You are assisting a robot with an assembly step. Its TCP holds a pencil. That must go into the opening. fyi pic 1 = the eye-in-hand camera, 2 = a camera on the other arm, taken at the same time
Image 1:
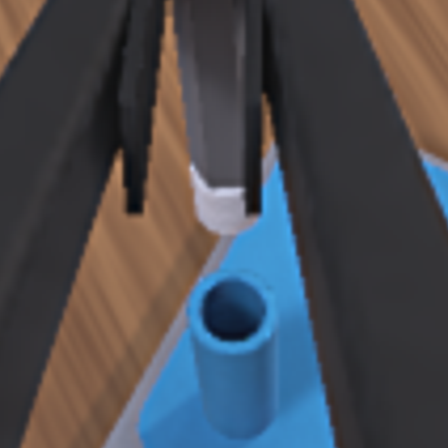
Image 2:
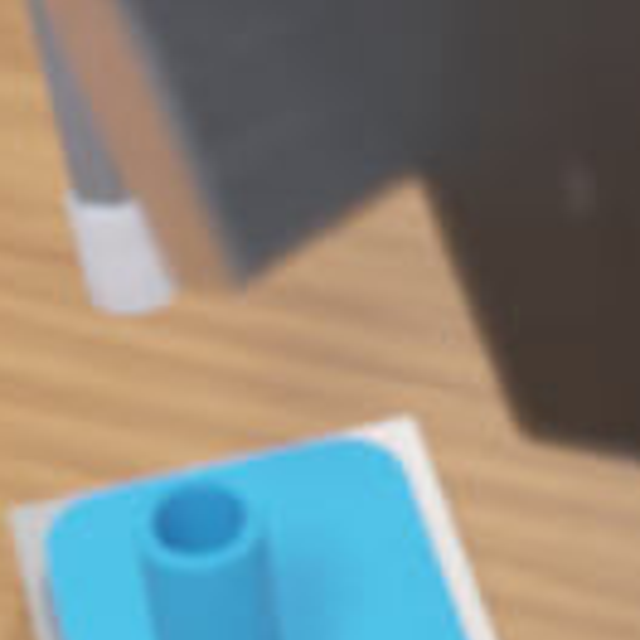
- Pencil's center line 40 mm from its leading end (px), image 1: (214,28)
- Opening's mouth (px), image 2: (198,518)
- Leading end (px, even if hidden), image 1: (229,207)
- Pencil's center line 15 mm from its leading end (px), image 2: (105,153)
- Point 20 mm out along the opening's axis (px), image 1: (228,258)
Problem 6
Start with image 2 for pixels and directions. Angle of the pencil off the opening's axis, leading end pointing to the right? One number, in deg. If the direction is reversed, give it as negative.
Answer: 2.6
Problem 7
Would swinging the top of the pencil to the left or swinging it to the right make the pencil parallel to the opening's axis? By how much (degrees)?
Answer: Right, 2.6 degrees
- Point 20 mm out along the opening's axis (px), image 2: (173,365)
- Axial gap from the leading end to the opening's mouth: 25.7 mm
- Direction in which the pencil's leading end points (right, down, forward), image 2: [0.15, 0.62, 0.77]
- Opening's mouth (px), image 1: (232,309)
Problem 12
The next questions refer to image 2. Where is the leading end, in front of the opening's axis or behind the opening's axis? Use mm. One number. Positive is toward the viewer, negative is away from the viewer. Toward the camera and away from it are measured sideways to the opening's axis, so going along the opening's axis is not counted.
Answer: -4.0
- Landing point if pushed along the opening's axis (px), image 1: (234,279)
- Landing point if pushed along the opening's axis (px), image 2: (171,491)
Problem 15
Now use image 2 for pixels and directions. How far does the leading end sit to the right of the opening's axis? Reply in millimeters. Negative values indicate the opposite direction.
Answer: -2.1
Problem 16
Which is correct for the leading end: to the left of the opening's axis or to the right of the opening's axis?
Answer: Left
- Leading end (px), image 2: (137,291)
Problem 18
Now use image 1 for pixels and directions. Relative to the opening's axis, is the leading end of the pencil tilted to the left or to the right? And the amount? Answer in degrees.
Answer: Right, 0.2 degrees
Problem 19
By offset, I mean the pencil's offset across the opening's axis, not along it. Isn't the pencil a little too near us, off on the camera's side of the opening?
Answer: No
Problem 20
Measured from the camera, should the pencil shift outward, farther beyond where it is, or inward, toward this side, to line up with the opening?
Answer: Inward
